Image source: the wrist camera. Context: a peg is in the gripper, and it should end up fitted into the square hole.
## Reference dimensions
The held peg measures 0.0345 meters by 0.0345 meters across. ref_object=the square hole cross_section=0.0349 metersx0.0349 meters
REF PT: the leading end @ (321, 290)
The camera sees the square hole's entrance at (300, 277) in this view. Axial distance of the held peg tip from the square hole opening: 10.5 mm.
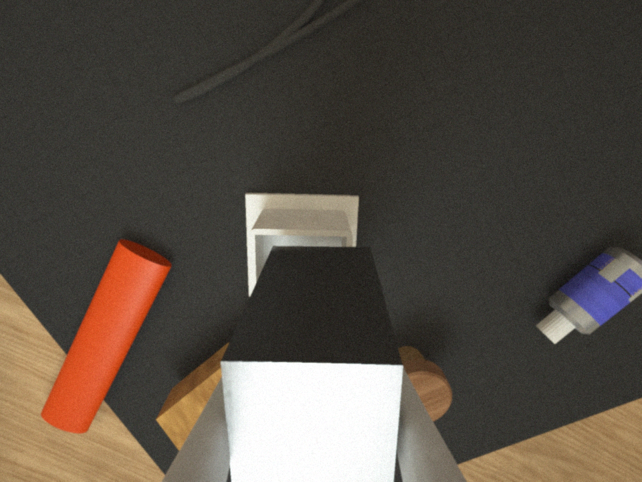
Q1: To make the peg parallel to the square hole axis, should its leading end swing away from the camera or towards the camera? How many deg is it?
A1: 0°
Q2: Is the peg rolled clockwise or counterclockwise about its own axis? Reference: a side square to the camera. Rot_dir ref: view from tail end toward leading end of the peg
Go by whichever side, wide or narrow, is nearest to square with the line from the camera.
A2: counterclockwise
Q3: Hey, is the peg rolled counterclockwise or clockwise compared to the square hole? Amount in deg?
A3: 1° counterclockwise
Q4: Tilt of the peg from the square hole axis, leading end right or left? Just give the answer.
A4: right
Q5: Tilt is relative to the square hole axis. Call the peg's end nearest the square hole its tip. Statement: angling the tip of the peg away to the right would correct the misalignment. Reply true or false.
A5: false
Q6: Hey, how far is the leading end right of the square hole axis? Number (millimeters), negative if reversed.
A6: 8.1
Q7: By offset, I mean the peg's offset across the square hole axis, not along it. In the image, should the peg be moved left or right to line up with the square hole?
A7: Left
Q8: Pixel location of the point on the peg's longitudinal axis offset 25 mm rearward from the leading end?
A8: (318, 327)
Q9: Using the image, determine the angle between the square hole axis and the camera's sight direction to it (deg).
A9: 24
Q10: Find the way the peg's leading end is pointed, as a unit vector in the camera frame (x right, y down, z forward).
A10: [0.03, -0.31, 0.95]
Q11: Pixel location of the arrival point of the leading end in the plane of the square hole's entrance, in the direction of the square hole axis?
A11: (320, 278)
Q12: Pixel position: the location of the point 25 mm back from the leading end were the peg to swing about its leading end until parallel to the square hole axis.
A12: (322, 327)
